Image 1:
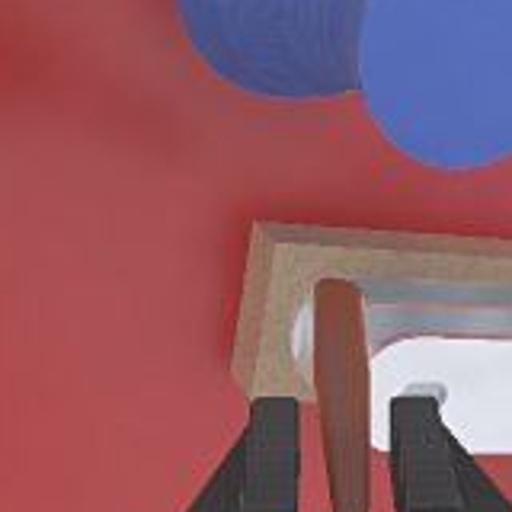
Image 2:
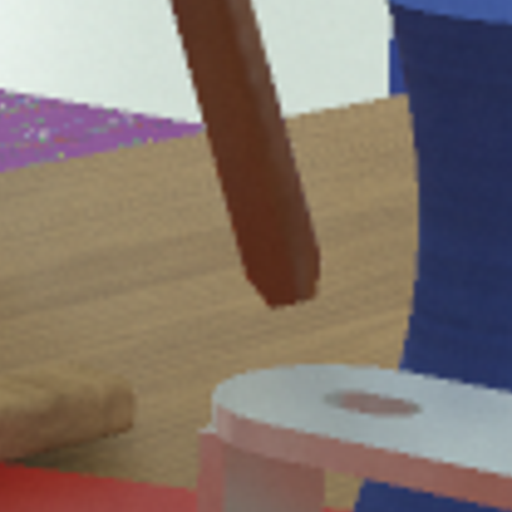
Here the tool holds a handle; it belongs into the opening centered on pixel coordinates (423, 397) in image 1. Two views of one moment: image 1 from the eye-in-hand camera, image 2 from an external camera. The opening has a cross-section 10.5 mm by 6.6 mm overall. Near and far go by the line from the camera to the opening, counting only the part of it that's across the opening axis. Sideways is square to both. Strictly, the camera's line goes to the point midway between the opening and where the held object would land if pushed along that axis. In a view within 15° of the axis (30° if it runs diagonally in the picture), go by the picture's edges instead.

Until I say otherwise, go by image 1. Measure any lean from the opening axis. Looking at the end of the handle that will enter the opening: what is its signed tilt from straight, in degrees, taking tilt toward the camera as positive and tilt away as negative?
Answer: -16°
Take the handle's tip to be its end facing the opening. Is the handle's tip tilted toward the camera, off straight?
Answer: No.
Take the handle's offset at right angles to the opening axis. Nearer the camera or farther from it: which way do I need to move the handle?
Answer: Farther from it.
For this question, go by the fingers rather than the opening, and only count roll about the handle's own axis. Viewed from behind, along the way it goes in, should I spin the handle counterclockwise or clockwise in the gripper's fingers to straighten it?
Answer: counterclockwise
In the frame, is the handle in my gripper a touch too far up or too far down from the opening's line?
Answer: up
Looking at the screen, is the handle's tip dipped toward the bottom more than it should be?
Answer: No
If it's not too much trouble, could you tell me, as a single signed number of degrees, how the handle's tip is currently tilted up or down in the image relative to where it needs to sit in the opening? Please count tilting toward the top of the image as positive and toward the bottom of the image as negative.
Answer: +13°
